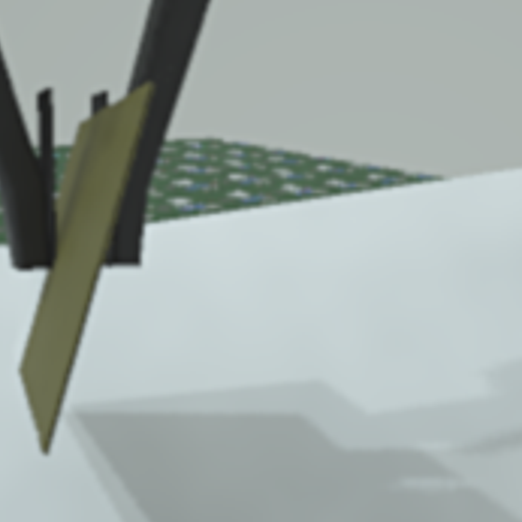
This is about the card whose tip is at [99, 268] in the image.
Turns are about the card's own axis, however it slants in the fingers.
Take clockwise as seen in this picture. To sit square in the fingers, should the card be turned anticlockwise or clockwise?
anticlockwise
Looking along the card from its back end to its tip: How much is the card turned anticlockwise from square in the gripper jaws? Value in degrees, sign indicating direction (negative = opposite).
+17
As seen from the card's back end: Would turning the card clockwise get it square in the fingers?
yes
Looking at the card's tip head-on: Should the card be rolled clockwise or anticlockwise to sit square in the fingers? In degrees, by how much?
17° anticlockwise
